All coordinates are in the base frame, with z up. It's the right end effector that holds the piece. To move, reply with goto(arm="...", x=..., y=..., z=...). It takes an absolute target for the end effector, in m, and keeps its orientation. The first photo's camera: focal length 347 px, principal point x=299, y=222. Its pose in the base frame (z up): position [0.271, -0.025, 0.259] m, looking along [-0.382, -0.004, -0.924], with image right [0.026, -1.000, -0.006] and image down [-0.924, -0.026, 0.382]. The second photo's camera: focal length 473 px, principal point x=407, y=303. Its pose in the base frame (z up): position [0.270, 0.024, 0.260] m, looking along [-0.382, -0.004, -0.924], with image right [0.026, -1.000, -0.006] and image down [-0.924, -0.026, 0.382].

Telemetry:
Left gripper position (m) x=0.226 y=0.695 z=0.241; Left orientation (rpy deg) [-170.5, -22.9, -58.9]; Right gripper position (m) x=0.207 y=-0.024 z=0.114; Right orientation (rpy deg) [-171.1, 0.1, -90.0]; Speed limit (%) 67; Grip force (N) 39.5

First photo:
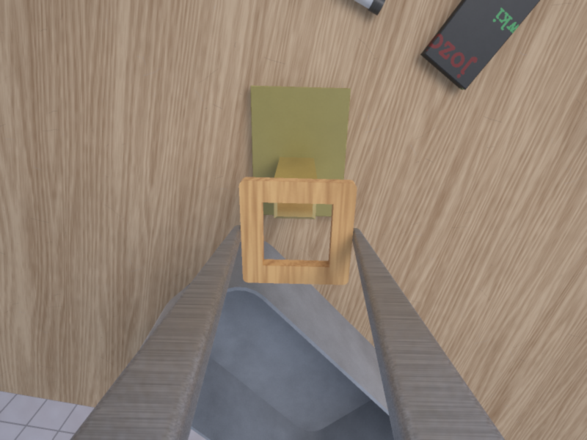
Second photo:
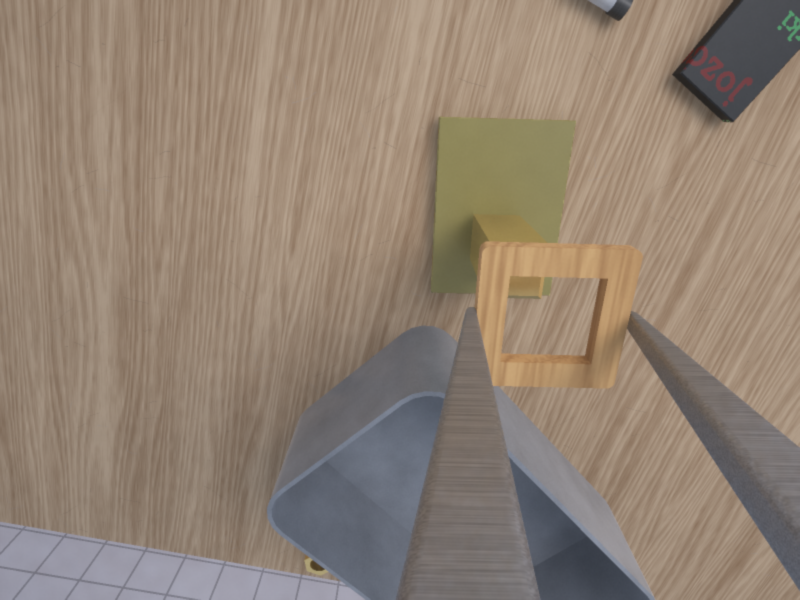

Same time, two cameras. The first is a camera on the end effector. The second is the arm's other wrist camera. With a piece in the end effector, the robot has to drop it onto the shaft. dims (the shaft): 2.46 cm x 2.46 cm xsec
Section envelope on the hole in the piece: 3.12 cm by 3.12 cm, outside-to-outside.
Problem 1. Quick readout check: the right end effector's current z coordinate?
0.114 m
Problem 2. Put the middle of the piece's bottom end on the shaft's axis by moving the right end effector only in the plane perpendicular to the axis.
goto(arm="right", x=0.208, y=-0.022, z=0.114)
